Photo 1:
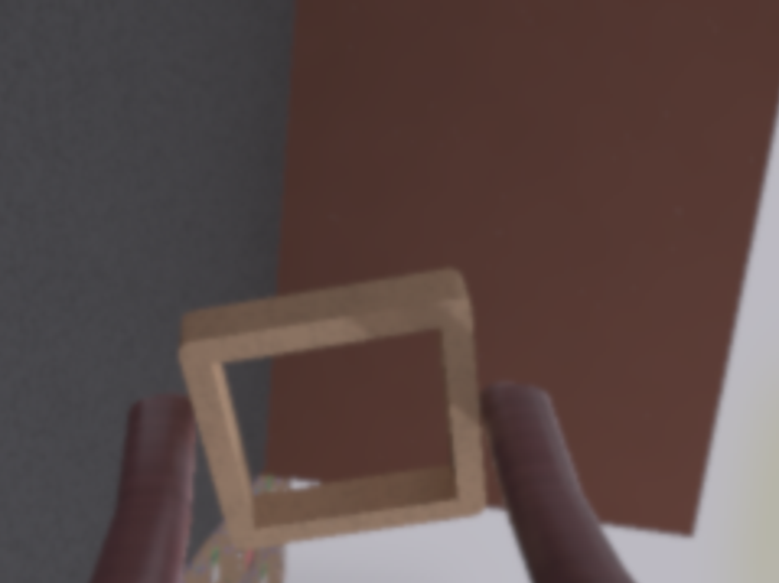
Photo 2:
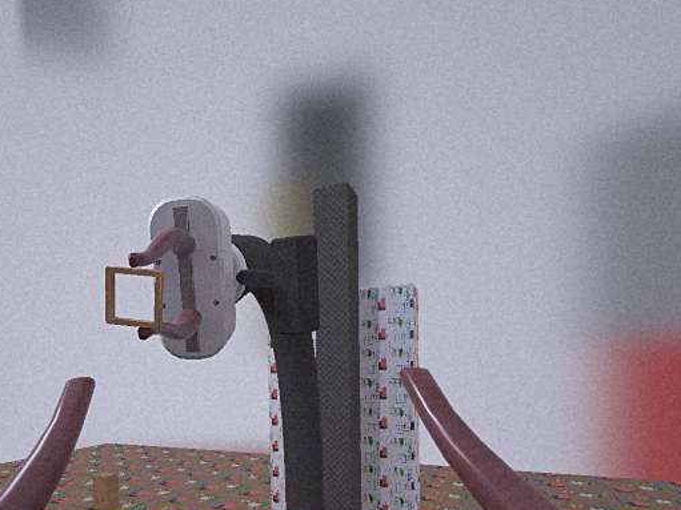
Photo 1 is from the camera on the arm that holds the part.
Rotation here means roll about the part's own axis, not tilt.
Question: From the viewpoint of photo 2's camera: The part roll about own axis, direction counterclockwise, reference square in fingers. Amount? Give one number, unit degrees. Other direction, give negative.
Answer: -9
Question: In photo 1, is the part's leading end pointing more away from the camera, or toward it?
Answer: Away
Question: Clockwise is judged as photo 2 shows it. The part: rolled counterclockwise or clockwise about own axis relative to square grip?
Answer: Clockwise
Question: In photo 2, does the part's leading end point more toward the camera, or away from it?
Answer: Toward
